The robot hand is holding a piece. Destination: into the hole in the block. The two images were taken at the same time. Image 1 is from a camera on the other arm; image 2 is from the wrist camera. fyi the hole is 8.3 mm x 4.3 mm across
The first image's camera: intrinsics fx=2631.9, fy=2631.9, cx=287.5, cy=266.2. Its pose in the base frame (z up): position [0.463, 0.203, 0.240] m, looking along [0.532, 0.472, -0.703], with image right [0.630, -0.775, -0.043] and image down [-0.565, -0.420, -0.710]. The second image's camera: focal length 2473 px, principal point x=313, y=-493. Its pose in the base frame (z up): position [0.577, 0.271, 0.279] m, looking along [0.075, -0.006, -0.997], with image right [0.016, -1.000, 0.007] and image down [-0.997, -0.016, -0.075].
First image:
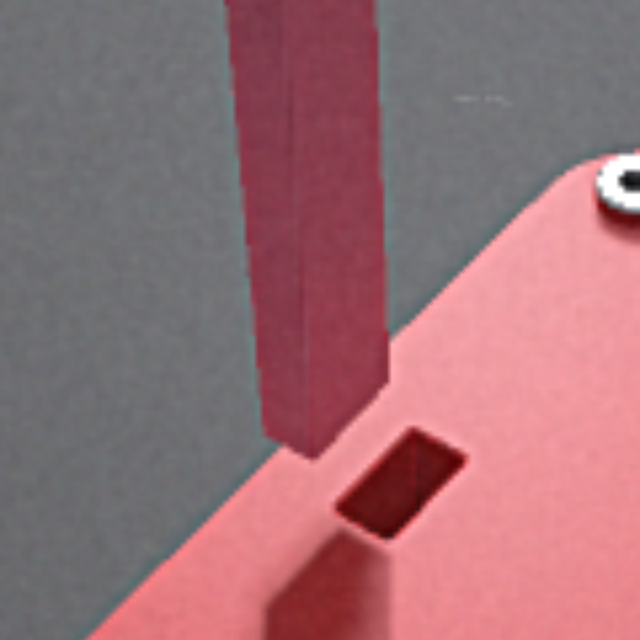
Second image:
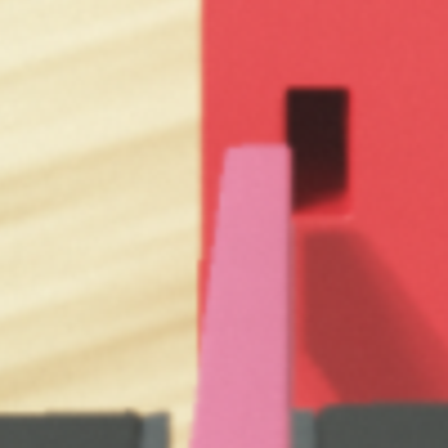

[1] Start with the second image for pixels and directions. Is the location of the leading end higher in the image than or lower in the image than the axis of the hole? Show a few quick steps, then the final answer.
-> Leading end at x=259, y=211, hole at x=318, y=152
Gap along the axis ≈ 6.8 mm
Pushed straight in, it lands at x=261, y=189
Its miss has a component of 36.7 px toward the bottom of the picture
Scale that way ≈ 15.67 px/mm
Offset = 36.7 / 15.67 = 2.3 mm
Answer: Lower
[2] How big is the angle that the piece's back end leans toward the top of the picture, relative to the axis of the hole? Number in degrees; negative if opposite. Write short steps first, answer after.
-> Leading end at x=259, y=211
30 mm back along its center line: x=252, y=346
If it were straight, that would be at x=250, y=336
The difference has a component of 9.6 px toward the bottom of the picture
At about 20.43 px/mm, that's 9.6 / 20.43 = 0.5 mm
Its back end leans asin(0.5 / 30) = 1° that way, so its leading end points toward the top of the picture
Answer: -1
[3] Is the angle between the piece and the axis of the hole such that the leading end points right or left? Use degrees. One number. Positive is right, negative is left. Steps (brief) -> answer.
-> Leading end at x=259, y=211
30 mm back along its center line: x=252, y=346
If it were straight, that would be at x=250, y=336
The difference has a component of 1.5 px right
At about 19.98 px/mm, that's 1.5 / 19.98 = 0.1 mm
Its back end leans asin(0.1 / 30) = 0° that way
Answer: 0
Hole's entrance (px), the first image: x=400, y=483
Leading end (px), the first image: x=326, y=406
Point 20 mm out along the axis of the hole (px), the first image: x=396, y=253
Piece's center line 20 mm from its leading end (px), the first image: x=312, y=166
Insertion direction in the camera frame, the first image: [0.04, 0.71, 0.70]
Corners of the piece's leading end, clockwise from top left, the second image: x=225, y=147, x=290, y=145, x=293, y=276, x=228, y=277
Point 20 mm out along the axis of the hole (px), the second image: x=321, y=218
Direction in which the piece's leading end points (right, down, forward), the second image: [-0.01, 0.06, 1.00]
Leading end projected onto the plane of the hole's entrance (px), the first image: x=330, y=479
